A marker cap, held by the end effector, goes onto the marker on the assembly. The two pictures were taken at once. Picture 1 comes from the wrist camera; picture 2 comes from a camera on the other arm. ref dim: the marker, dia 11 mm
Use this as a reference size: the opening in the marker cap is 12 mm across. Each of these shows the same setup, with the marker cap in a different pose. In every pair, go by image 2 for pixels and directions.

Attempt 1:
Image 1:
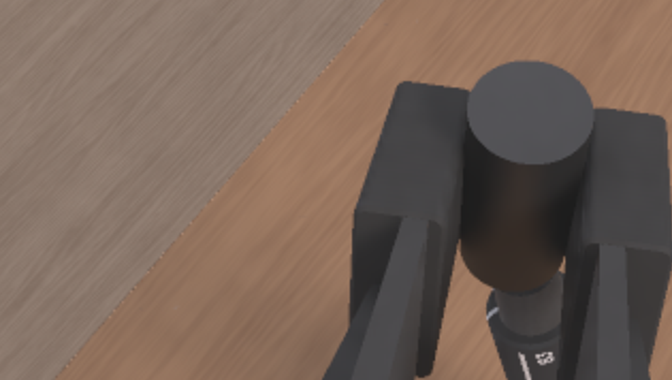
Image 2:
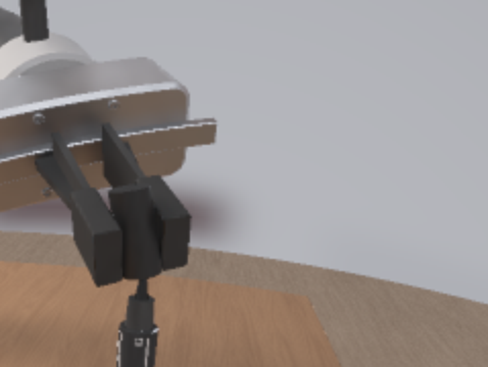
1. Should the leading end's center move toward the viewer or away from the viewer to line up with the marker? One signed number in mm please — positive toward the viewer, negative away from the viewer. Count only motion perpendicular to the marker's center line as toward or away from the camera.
1.8
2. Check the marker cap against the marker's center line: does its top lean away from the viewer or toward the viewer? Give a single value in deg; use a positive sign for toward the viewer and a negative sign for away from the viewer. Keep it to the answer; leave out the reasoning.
2
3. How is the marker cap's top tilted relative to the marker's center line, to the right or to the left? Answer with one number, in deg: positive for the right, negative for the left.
-13
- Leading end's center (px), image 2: [142, 273]

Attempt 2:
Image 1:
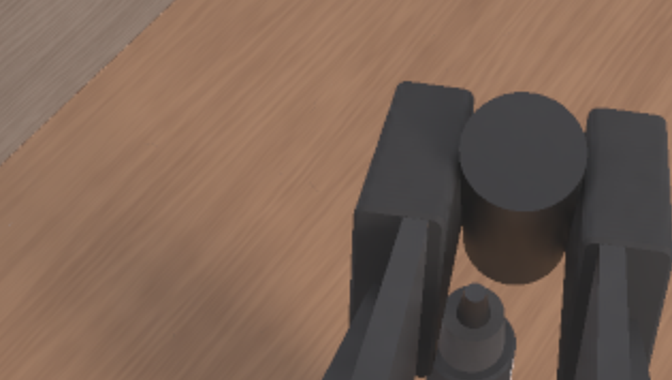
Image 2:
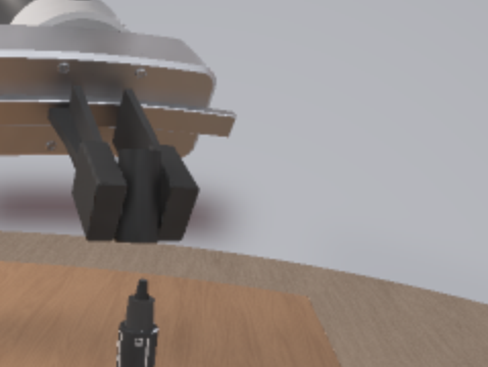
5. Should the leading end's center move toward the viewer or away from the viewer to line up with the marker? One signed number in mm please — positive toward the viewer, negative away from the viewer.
-3.9
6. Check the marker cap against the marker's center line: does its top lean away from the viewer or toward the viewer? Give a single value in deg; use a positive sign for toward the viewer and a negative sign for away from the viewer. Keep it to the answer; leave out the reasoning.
-12
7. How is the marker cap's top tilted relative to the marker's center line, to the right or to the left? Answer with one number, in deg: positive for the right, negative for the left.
-3
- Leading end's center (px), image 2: [136, 242]

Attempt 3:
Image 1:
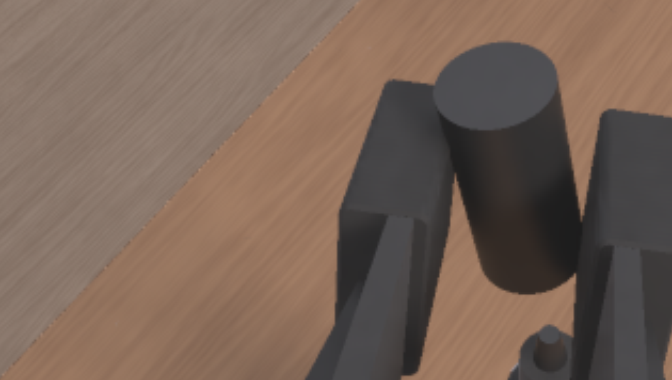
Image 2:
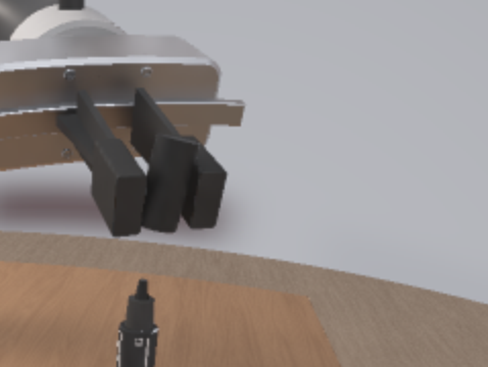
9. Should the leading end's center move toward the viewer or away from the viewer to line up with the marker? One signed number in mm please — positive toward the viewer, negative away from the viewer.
-0.4
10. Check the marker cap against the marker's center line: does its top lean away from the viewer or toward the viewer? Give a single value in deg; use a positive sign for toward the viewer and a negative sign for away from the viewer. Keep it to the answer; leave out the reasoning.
1
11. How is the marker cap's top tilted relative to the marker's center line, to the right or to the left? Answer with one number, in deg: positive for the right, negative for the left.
8
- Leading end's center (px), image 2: [155, 226]

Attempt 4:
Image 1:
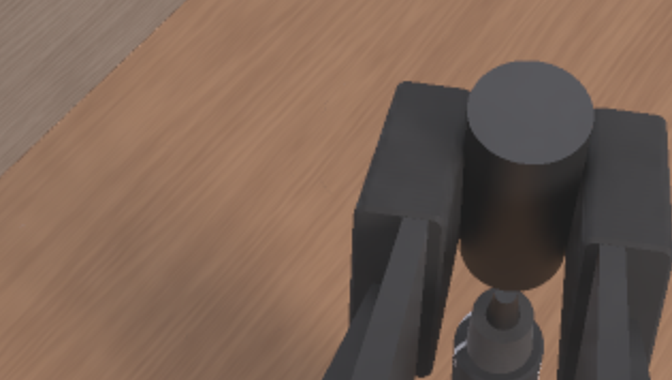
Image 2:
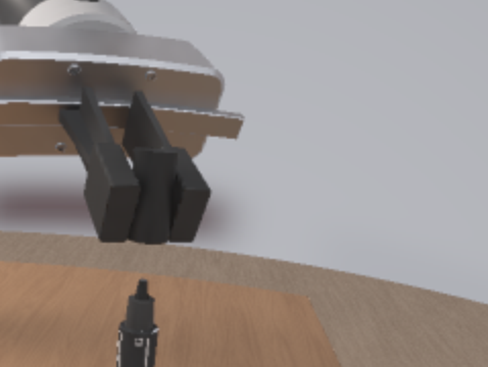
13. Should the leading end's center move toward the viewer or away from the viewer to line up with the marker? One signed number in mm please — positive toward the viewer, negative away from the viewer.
0.0
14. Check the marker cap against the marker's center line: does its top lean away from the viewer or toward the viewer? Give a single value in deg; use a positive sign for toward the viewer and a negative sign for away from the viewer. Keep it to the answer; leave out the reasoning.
0
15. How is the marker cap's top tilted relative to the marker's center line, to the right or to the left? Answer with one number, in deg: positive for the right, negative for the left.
0
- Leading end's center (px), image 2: [147, 239]

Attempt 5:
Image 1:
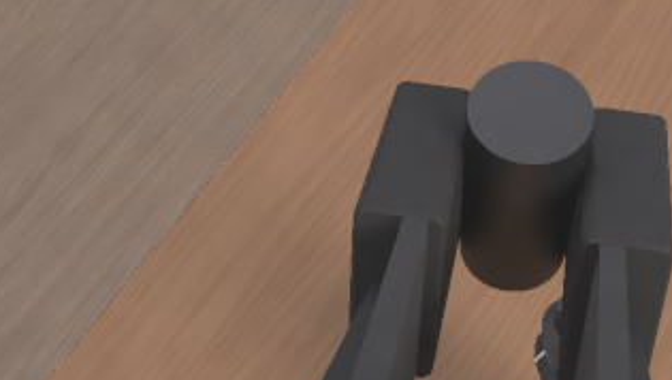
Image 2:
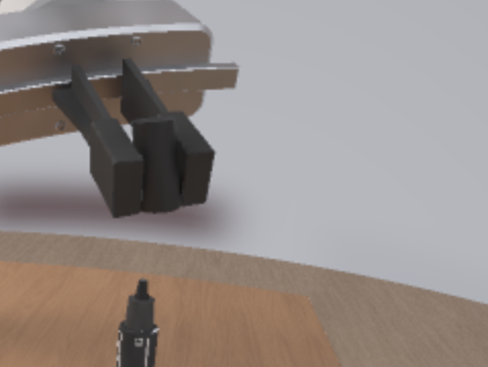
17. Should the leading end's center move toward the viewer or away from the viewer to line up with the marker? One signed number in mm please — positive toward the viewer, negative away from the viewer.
5.1
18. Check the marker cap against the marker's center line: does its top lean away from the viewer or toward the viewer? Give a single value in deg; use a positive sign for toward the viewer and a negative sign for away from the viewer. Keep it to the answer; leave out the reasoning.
6
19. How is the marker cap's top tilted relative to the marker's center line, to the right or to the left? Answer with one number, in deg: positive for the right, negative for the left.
-10
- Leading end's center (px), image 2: [159, 207]

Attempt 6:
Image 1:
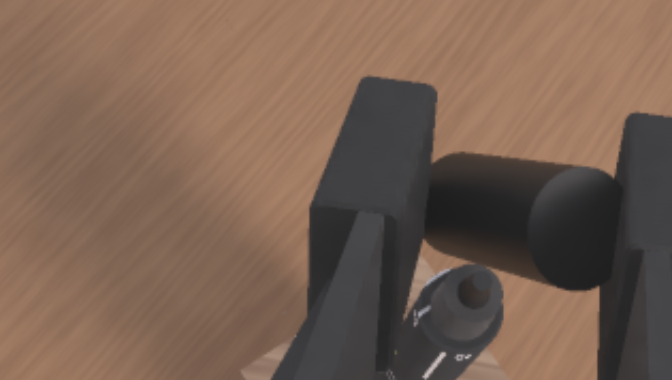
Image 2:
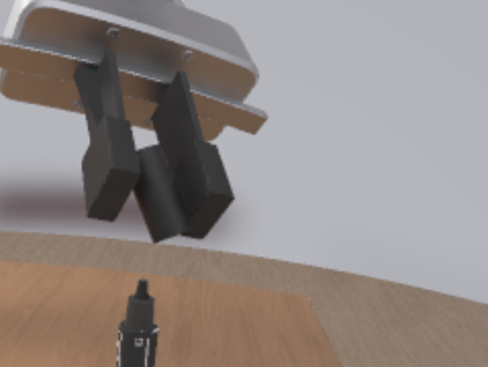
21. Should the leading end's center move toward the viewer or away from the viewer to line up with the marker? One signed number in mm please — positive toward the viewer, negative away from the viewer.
-1.7
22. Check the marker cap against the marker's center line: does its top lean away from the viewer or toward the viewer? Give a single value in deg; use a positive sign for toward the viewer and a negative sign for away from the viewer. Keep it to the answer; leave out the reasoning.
-11
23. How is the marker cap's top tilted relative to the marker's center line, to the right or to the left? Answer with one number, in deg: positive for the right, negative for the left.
-27
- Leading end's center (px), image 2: [173, 236]
